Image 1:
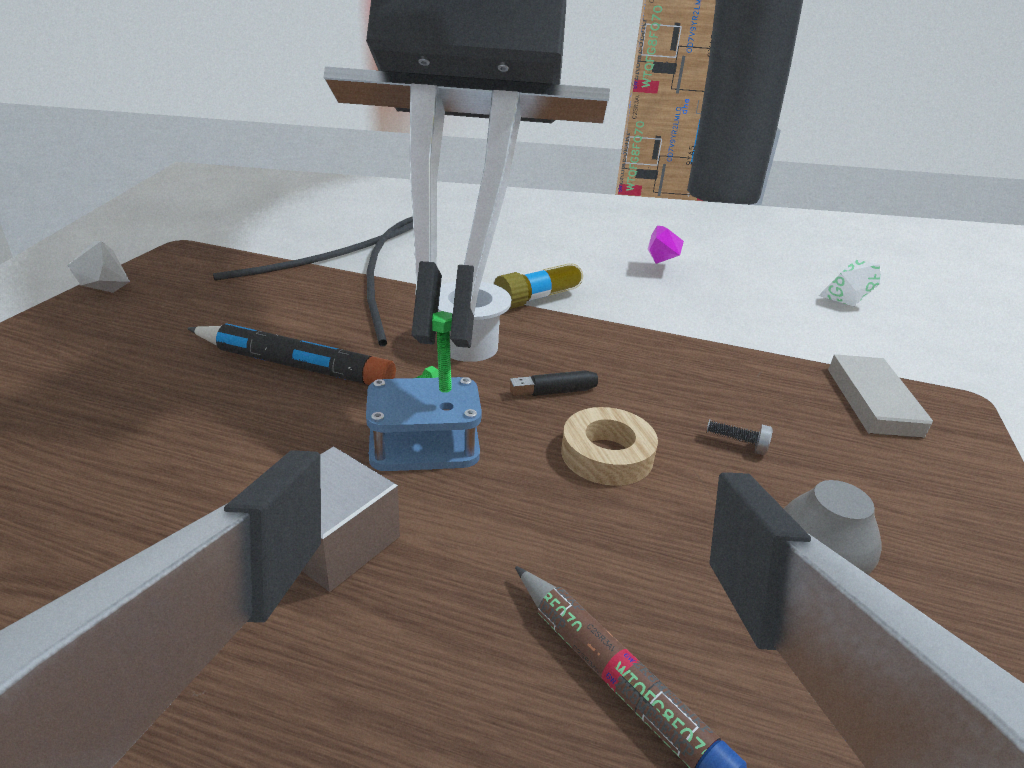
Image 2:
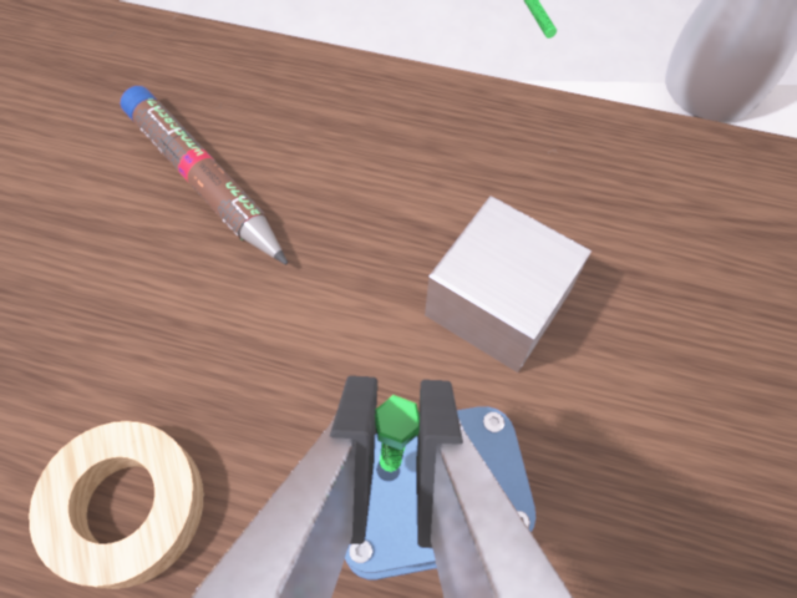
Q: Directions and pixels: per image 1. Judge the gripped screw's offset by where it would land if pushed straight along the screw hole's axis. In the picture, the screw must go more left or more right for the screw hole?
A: More right
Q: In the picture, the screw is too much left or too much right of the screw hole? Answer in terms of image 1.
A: Too much left
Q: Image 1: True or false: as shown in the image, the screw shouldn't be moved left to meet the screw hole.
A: True
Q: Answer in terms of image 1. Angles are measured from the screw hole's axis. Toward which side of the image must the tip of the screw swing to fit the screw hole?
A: Left
